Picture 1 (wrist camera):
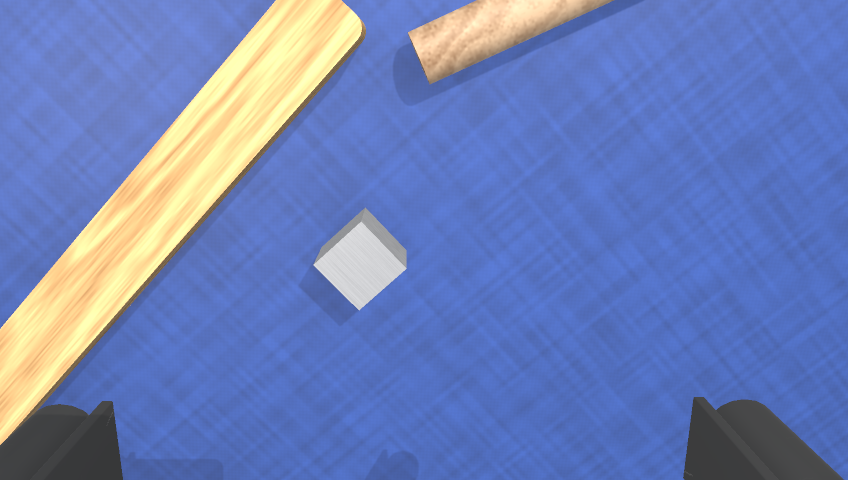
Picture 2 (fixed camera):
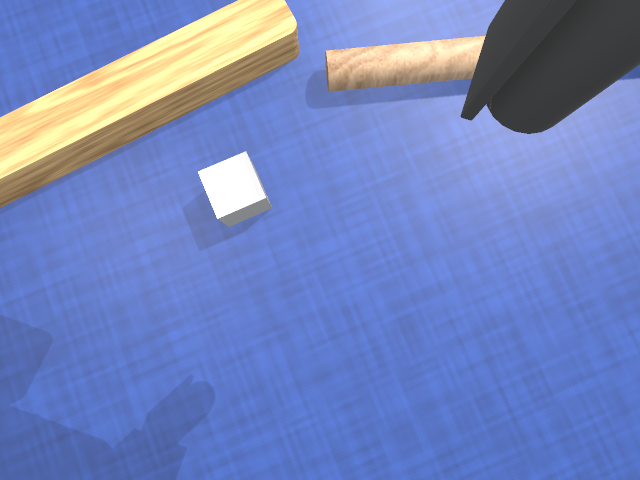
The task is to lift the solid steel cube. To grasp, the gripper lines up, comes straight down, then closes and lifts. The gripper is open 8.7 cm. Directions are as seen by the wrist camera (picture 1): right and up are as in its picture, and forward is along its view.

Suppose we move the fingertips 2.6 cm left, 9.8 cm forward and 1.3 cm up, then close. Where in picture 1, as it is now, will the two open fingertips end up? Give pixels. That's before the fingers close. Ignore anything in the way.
(189, 296) and (473, 295)

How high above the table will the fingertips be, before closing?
3.2 cm

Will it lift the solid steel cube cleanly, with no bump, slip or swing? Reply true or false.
false
